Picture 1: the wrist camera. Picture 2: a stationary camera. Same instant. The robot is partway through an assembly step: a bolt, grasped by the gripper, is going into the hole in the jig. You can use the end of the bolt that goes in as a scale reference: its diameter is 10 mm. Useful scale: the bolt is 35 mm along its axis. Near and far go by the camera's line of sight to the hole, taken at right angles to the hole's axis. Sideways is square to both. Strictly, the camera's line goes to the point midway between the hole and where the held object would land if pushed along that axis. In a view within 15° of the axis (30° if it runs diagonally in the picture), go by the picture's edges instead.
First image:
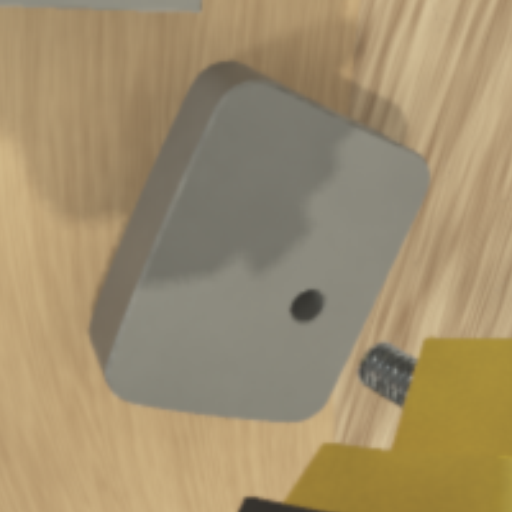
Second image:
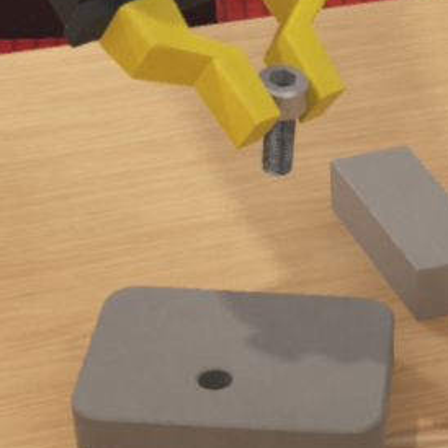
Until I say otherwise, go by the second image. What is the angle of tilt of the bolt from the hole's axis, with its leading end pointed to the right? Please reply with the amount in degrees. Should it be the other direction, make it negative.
-4

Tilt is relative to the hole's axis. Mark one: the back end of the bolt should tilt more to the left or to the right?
left

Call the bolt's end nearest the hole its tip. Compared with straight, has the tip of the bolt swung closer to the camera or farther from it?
farther

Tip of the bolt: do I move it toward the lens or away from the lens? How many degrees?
Toward the lens, 11°

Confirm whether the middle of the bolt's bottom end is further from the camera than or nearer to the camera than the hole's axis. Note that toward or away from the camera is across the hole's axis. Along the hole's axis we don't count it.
further

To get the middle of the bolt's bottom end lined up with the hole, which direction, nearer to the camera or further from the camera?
nearer

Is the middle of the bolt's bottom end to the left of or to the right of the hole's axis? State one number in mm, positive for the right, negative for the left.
23

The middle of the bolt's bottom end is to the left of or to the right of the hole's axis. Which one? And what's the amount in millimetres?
23 mm right

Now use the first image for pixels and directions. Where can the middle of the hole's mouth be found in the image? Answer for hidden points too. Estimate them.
(309,307)

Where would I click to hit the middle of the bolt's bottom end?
(374,362)

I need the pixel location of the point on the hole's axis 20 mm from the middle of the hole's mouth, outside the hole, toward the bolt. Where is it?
(346,343)

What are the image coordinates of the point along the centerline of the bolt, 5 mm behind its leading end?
(395,374)

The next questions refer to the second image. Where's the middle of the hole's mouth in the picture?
(215,378)

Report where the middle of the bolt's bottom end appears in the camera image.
(276,166)

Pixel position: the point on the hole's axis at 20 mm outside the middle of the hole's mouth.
(211,328)

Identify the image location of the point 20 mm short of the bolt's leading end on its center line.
(280,117)

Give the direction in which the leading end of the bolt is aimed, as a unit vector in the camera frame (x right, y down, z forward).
[-0.14, 0.62, 0.77]

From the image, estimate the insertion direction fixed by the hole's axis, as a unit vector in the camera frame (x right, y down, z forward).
[-0.05, 0.76, 0.65]

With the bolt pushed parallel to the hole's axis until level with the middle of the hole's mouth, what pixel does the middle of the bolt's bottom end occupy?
(282,324)

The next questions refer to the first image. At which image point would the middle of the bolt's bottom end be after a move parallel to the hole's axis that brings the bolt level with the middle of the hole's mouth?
(239,226)
